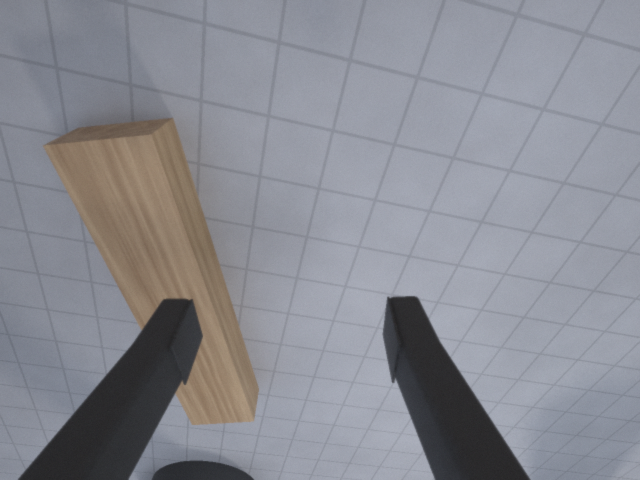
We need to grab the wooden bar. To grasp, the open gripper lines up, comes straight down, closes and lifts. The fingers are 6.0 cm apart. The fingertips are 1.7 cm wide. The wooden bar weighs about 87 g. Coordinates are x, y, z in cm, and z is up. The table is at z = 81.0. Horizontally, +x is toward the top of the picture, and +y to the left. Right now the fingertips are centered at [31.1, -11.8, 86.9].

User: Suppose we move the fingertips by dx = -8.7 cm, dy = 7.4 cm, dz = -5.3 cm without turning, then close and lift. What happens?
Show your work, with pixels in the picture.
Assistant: Open fingertips: [125, 359] and [228, 358]
Their height above the table: 0.6 cm
Way in: a finger hits the wooden bar at [225, 390].
Answer: A finger hits the wooden bar on the way in.
